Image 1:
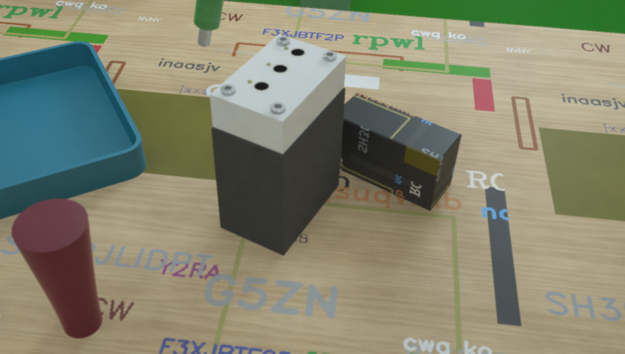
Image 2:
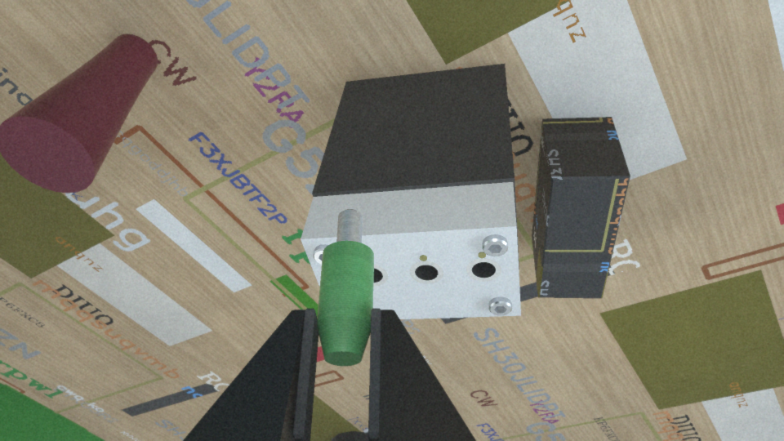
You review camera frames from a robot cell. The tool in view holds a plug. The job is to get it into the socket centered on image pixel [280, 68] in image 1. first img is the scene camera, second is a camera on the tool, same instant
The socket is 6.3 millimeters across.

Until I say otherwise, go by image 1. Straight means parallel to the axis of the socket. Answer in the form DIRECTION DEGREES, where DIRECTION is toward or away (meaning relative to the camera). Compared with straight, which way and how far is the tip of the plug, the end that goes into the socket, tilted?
away 3.6
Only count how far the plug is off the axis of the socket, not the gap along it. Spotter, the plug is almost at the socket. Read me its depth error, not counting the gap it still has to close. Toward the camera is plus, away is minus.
-7 mm
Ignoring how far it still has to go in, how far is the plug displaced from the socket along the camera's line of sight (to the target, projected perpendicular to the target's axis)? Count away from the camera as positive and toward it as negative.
+7 mm
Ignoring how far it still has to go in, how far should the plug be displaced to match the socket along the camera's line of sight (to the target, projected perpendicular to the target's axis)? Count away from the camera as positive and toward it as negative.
-7 mm
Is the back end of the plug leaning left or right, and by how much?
Right, 11.4°
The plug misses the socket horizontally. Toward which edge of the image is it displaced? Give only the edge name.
left
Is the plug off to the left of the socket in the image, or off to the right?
It's off to the left.
